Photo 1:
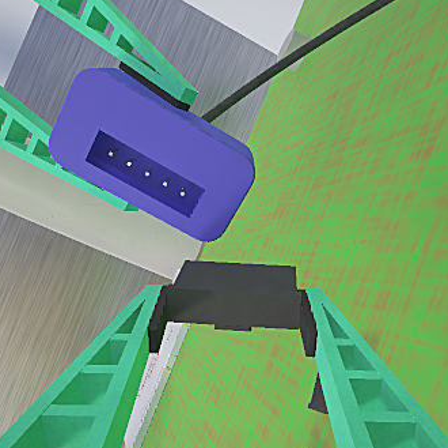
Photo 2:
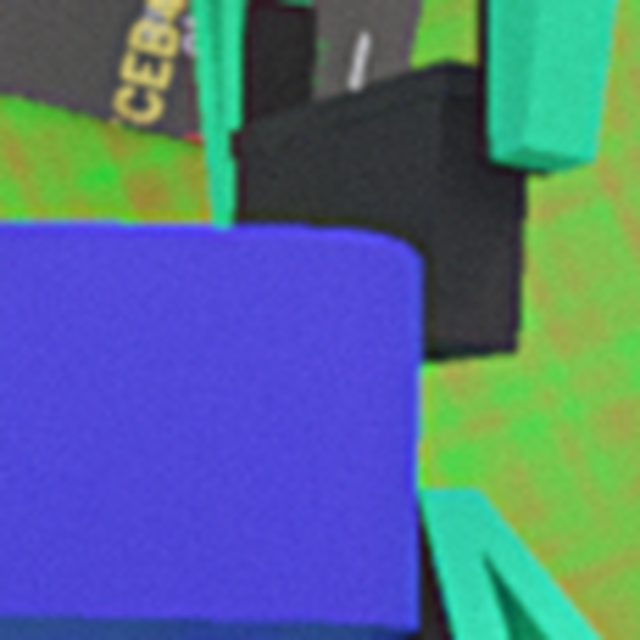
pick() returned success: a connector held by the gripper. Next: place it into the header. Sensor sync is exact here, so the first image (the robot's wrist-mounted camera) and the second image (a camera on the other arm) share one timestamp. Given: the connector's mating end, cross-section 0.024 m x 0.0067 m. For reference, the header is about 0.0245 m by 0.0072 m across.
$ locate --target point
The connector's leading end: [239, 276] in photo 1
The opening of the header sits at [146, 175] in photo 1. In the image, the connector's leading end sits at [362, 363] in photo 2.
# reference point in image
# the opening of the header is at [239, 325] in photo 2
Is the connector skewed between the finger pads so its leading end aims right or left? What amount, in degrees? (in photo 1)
Right, 4.4°
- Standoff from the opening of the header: 3.4 mm
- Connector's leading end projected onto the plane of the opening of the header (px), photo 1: [239, 271]

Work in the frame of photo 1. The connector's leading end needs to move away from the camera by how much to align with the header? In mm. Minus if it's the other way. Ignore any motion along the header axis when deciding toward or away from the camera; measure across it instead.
-14.8

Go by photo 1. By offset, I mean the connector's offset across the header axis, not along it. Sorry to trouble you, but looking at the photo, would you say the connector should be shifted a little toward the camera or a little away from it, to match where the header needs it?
toward
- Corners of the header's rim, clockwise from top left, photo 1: [99, 129], [205, 189], [189, 218], [84, 160]

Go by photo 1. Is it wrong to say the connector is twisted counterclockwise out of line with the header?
No
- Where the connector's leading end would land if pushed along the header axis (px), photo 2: [361, 417]
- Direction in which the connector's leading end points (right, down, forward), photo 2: [-0.06, 1.00, -0.05]
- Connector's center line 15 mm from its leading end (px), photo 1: [233, 305]
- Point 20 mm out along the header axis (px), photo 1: [126, 198]

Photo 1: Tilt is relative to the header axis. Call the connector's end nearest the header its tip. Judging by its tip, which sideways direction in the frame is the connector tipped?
Right

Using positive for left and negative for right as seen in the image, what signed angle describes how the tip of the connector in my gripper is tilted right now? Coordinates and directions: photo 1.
-4.3°

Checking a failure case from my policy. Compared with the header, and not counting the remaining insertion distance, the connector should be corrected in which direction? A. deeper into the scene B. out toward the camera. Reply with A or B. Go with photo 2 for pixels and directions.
B

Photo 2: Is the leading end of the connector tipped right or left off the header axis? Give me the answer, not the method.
Left

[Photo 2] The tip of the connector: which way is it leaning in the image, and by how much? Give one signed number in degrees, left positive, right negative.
2.2°
